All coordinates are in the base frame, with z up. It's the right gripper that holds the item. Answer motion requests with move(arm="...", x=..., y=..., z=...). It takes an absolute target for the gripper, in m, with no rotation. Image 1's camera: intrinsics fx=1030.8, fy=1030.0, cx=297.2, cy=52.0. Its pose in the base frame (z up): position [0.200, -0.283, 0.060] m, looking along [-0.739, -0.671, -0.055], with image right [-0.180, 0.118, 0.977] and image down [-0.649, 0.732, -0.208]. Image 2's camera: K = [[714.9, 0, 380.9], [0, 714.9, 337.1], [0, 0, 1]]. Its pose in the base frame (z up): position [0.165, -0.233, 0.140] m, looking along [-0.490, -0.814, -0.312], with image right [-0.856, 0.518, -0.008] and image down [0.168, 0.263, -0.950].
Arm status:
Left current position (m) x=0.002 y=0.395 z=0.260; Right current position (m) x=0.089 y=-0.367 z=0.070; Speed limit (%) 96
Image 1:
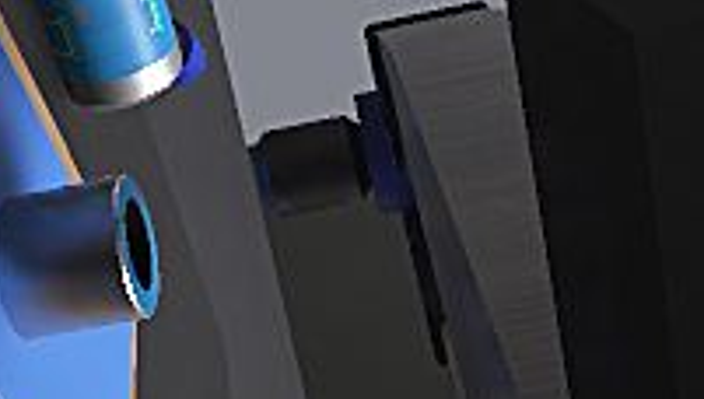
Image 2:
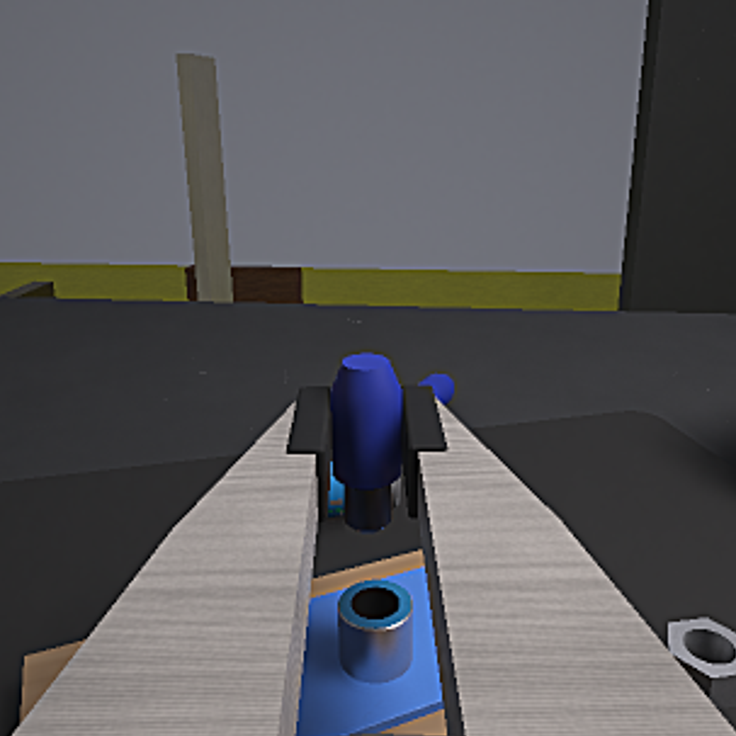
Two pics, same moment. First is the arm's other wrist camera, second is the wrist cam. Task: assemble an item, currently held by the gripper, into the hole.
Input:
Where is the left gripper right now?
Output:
x=0.002 y=0.395 z=0.260

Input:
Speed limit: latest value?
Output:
96%

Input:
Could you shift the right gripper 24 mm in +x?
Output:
move(arm="right", x=0.113, y=-0.367, z=0.070)
